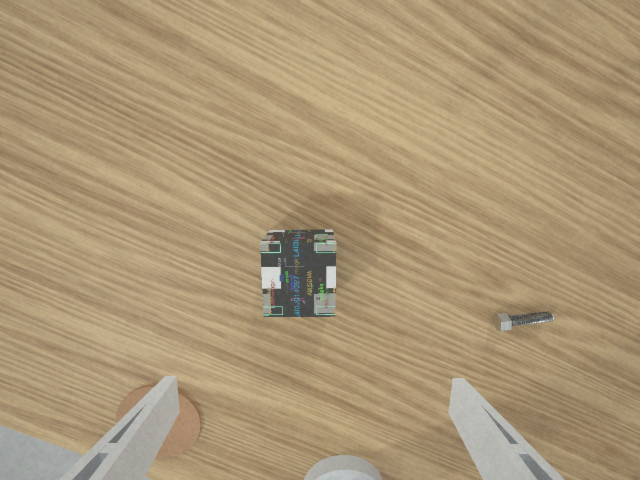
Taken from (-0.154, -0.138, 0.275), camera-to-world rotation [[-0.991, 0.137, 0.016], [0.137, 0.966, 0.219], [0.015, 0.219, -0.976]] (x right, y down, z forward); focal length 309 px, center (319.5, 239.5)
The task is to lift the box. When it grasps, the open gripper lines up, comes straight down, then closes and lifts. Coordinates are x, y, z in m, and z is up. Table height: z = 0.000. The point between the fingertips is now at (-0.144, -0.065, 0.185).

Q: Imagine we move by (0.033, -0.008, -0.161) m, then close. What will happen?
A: A finger hits the box on the way in.

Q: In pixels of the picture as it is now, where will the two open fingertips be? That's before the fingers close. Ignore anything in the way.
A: (220, 255) and (330, 257)

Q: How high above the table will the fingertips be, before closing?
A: 0.024 m

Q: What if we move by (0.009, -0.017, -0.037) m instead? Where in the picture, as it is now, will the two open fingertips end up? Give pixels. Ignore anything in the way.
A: (184, 303) and (392, 306)

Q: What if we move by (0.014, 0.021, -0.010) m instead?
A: (165, 427) and (405, 427)
